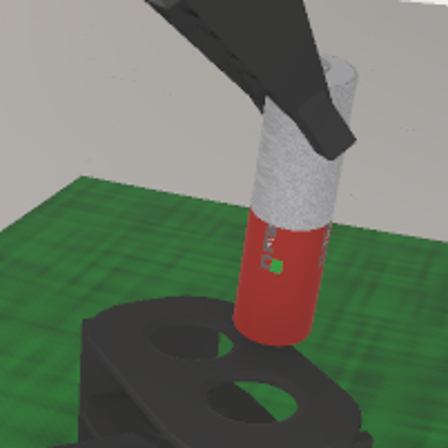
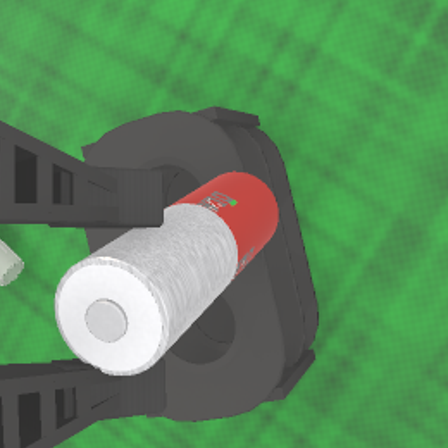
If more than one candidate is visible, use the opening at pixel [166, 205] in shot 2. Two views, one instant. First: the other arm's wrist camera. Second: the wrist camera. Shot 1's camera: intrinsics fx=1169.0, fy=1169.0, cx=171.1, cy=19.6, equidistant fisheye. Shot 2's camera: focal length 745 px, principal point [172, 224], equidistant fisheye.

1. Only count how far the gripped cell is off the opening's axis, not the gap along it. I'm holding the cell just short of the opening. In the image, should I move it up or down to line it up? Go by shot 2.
up
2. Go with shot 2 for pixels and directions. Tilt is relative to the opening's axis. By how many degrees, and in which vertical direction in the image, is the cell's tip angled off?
10° up
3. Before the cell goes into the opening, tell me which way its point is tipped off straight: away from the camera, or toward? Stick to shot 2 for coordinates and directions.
Toward
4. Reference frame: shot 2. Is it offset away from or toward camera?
Toward
